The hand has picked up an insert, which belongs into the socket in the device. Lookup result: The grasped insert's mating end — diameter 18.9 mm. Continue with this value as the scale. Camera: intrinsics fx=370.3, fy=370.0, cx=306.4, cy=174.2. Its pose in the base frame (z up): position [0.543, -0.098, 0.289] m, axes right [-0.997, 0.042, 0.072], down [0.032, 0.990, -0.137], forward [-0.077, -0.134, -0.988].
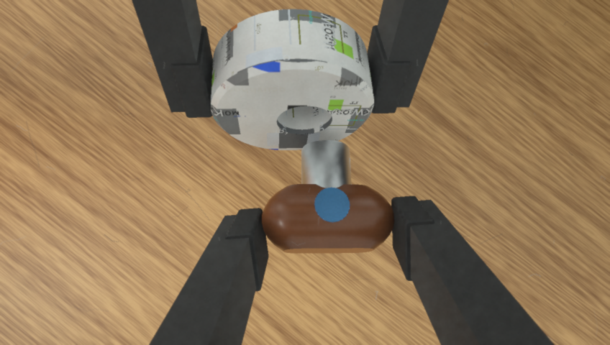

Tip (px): [325, 149]
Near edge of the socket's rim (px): [302, 106]
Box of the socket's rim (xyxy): [276, 106, 332, 134]
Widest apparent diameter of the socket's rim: 56 px
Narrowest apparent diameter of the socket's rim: 28 px
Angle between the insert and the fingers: 55.3°
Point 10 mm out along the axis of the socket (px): [306, 146]
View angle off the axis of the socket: 59.8°
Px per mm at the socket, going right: 2.8
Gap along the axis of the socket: 3.8 mm
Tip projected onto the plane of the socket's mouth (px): [324, 140]
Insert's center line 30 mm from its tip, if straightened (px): [331, 223]

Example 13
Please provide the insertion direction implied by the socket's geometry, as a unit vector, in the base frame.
[0.00, -0.97, -0.25]

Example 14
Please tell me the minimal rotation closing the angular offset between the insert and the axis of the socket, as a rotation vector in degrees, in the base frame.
[4, -1, 2]

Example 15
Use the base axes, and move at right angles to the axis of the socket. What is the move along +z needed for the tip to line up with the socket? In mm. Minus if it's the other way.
14.8

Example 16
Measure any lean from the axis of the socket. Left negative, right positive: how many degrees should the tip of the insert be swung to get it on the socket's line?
-2.7°

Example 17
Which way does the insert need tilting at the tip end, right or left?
Left

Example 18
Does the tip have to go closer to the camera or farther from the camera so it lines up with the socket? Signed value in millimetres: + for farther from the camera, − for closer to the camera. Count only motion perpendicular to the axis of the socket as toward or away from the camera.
-16.1

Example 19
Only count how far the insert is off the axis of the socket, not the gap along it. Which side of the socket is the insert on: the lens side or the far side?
the far side

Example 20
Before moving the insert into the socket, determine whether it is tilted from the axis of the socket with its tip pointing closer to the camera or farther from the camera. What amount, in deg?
Closer, 4.0°

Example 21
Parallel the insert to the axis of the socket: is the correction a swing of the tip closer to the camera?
No

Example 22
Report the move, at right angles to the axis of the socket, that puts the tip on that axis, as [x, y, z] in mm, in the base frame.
[8.7, -3.8, 14.8]
